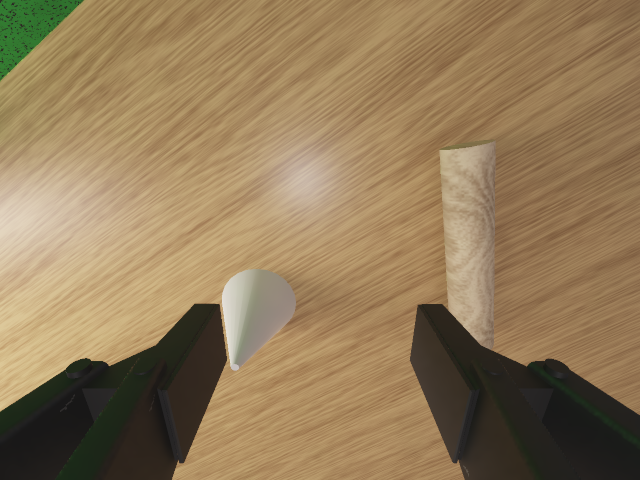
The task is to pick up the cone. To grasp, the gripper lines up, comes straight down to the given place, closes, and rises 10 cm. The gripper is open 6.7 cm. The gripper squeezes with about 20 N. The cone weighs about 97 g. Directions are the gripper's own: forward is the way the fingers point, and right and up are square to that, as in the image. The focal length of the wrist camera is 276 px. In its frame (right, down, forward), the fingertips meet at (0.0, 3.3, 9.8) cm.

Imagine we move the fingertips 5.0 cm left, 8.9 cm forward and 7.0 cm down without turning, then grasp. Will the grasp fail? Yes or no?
No

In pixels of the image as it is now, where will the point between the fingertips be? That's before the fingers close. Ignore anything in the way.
(250, 332)

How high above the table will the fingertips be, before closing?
5.5 cm

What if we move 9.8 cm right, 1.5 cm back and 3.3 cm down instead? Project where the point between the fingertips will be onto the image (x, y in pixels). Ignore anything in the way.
(600, 440)

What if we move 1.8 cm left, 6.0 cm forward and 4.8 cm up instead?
(282, 174)

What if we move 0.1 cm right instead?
(321, 332)

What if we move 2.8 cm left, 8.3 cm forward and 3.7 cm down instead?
(277, 298)

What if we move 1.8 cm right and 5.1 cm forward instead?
(352, 270)

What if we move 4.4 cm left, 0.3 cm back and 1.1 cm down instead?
(195, 365)

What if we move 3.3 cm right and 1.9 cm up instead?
(418, 284)

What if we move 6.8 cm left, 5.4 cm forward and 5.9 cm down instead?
(207, 355)
